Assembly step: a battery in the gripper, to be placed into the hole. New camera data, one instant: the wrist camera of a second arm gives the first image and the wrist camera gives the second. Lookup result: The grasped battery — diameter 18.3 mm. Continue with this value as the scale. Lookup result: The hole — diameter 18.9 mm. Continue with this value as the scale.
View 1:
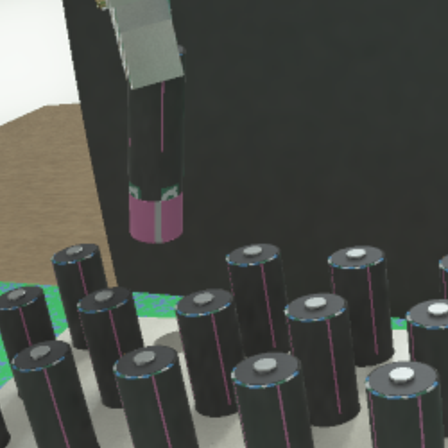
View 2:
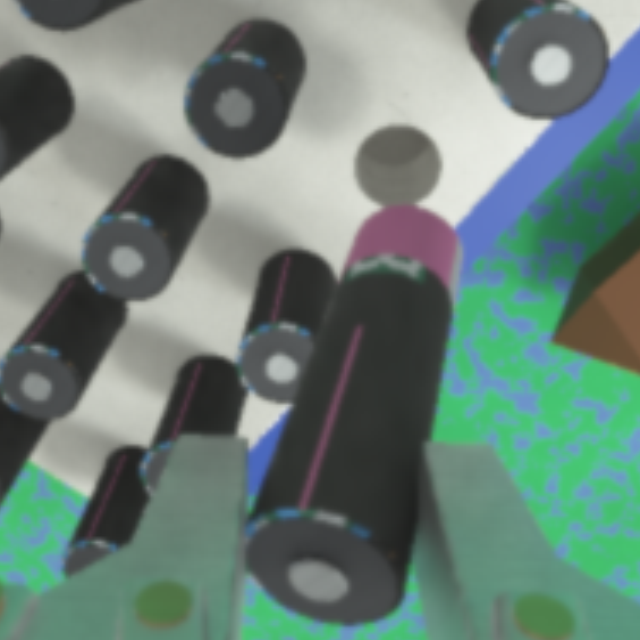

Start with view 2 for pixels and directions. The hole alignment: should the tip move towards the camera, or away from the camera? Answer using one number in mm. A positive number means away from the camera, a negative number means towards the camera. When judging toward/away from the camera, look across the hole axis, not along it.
-0.7
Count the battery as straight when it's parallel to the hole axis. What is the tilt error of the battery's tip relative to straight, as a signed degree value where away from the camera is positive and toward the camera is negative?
-7.0°
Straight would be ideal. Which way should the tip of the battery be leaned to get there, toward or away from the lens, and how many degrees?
Away from the lens, 7.0°
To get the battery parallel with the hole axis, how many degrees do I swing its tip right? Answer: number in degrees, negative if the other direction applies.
-10.6
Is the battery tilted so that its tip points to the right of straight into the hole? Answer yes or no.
yes
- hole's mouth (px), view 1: (177, 341)
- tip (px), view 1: (156, 231)
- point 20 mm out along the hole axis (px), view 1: (166, 291)
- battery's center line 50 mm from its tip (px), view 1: (156, 94)
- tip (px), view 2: (407, 251)
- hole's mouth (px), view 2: (397, 167)
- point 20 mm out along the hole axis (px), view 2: (399, 200)
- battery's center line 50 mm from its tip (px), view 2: (348, 468)
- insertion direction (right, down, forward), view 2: [0.13, -0.42, 0.90]
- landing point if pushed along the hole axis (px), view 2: (400, 170)
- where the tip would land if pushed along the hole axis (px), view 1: (178, 340)
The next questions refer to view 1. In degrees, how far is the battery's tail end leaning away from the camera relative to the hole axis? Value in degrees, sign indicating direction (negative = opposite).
-9.3
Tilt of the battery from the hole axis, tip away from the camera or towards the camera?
away
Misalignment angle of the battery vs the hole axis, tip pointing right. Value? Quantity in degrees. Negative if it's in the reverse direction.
-8.8
